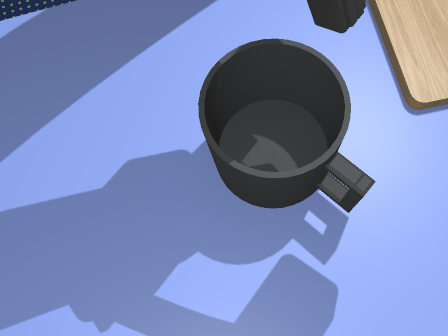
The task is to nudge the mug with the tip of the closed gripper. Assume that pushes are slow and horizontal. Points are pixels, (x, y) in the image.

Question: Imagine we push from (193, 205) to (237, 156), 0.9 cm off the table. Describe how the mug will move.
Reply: It slides, and turns clockwise by about 20° (seen from above).
